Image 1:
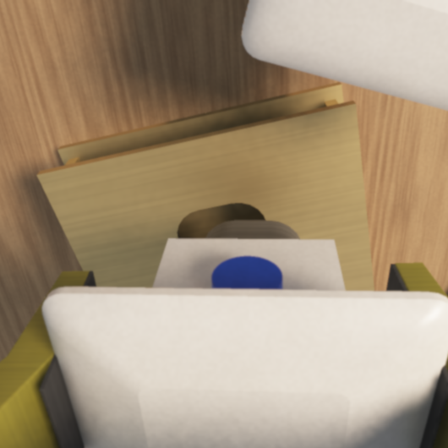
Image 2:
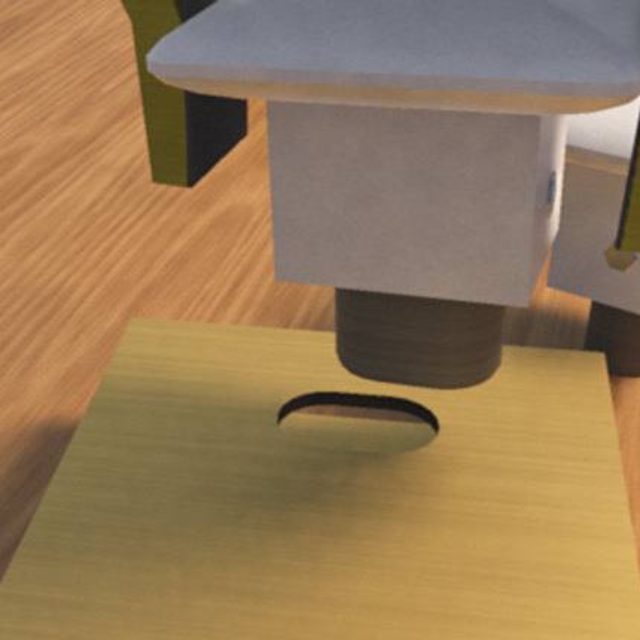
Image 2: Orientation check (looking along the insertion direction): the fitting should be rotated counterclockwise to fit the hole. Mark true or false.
True
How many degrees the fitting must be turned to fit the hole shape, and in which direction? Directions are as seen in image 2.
11° counterclockwise
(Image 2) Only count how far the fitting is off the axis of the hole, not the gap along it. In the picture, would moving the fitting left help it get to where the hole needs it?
Yes
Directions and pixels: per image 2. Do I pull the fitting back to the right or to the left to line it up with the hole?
left
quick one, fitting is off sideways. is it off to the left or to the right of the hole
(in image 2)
to the right
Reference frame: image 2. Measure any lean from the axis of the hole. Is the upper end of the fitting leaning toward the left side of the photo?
Yes
